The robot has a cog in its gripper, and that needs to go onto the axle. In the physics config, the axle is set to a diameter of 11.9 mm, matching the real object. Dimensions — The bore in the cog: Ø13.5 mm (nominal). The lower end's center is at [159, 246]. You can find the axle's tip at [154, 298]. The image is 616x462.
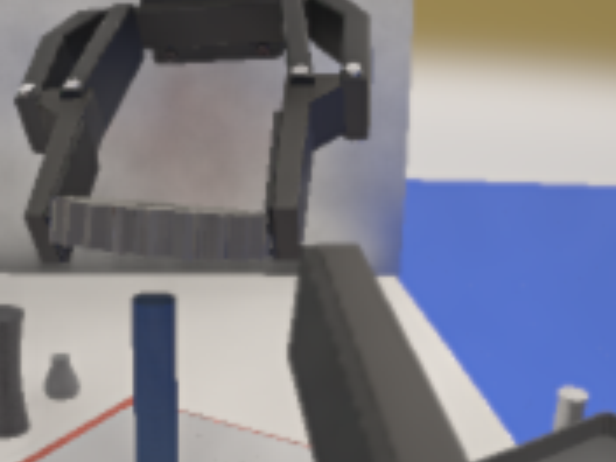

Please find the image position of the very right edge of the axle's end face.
[177, 298]

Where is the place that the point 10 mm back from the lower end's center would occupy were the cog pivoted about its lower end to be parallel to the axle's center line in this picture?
[158, 207]

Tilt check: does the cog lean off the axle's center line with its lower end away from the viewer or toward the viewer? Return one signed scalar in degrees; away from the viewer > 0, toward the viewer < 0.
-10

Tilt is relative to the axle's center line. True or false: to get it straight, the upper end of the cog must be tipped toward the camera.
True

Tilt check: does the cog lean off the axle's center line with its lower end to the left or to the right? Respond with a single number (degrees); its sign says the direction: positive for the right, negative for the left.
-5

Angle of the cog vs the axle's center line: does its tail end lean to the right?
yes

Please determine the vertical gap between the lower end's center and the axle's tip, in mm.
14.1 mm

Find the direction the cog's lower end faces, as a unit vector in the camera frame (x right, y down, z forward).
[-0.08, 0.99, 0.10]

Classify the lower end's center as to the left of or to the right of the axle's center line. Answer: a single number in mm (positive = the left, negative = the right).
-1.4

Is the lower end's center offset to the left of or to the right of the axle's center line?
right

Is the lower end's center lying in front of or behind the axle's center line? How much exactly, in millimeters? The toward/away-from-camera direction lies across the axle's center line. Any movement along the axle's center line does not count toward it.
Can't tell exactly from this view: somewhere between 10.0 mm in front and 3.0 mm behind. A closer look or another angle would help.

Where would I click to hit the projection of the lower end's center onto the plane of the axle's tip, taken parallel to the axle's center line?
[159, 300]

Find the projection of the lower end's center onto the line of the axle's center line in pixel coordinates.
[153, 245]

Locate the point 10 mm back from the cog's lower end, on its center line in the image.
[162, 207]

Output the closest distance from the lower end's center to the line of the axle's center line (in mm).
2.0 mm
